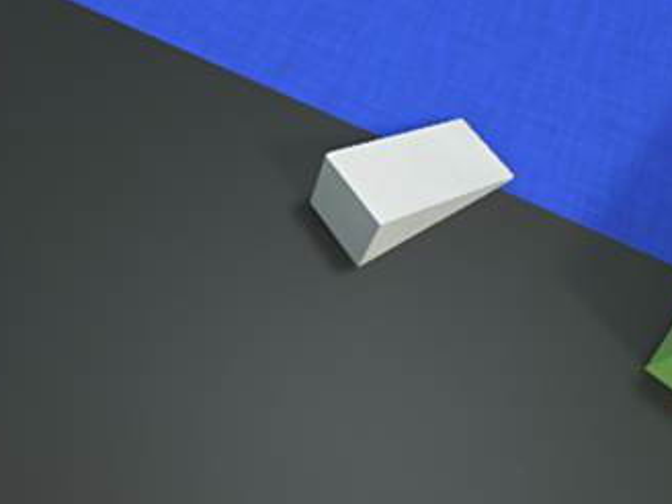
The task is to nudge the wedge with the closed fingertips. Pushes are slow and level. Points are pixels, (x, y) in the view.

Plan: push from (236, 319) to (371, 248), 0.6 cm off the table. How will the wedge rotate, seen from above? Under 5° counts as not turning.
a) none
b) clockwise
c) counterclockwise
c

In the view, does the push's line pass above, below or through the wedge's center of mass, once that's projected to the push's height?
Below it
